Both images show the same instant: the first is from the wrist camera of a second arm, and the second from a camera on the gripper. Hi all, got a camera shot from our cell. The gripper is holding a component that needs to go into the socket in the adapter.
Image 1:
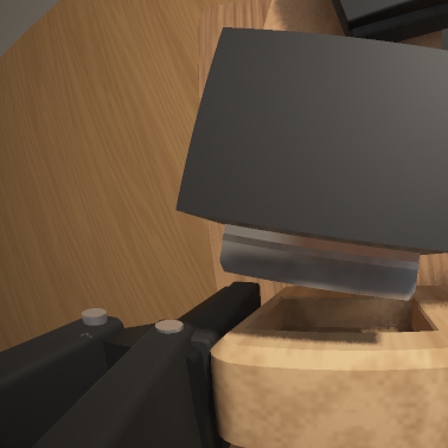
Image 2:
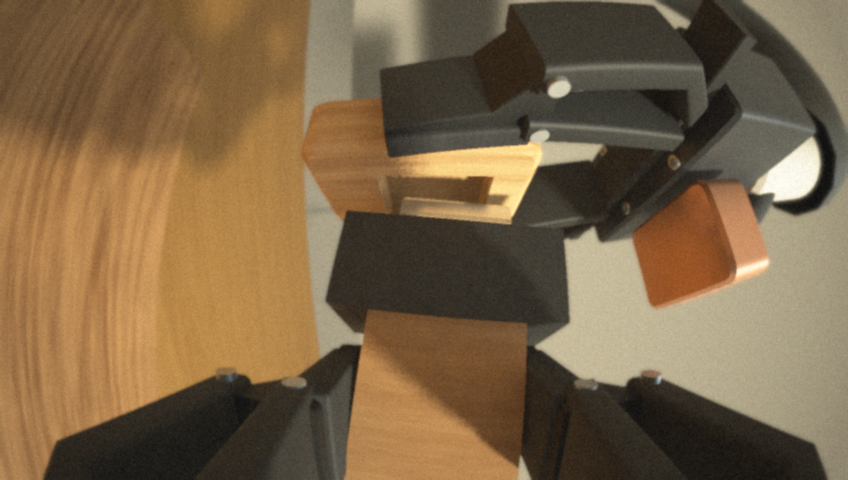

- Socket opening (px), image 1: [344, 311]
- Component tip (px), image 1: [322, 282]
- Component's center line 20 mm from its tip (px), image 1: [337, 177]
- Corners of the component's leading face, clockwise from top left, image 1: [224, 271], [265, 268], [392, 287], [408, 300]
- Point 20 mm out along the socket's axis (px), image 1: [344, 212]
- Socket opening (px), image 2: [435, 202]
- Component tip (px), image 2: [453, 227]
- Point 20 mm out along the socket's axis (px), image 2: [434, 264]
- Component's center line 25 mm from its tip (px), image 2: [447, 304]
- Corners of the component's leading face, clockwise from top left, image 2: [405, 197], [507, 206], [491, 251], [410, 244]
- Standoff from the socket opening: 6.8 mm
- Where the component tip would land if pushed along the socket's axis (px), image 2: [453, 208]
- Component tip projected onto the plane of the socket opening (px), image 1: [322, 318]
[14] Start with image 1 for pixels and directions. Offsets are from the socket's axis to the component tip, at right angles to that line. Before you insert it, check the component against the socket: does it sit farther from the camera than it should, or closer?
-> Closer
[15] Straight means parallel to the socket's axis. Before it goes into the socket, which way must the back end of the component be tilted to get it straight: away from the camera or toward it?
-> The back end must be tilted 4° toward the camera.
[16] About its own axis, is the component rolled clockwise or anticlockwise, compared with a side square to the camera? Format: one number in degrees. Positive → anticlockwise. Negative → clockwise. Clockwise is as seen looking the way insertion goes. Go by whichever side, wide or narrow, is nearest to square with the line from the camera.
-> -5
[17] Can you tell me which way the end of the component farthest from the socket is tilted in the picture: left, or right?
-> Right
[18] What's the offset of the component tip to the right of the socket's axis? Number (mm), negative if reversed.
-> -4.3
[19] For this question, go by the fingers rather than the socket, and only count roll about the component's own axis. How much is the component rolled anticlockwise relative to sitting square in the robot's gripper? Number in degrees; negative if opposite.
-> 0
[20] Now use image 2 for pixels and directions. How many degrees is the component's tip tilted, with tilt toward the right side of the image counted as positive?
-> 5°
